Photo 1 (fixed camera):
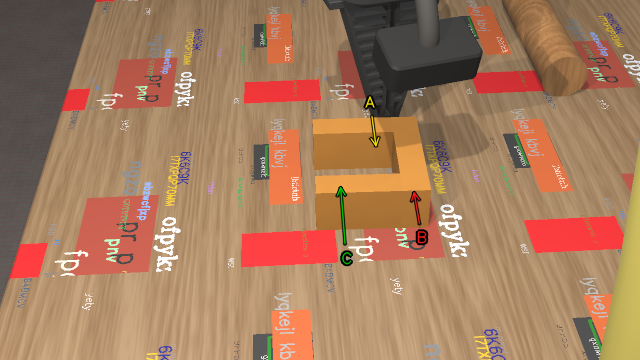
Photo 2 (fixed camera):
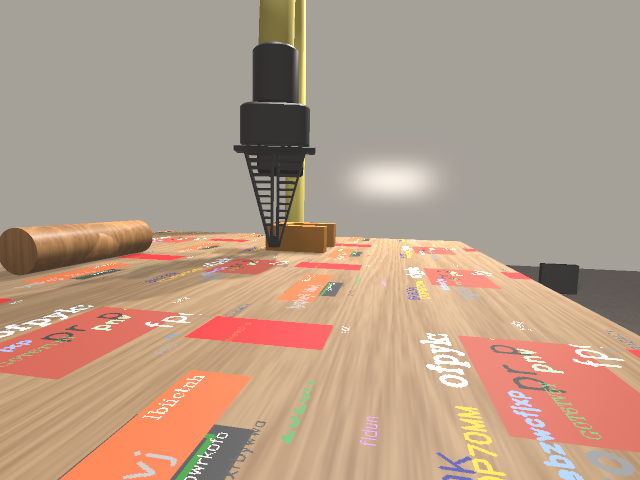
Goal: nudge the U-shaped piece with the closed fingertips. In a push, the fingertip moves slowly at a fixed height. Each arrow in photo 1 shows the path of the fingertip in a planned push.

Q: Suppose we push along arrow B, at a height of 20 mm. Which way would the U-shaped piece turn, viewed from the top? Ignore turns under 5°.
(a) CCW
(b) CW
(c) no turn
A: a
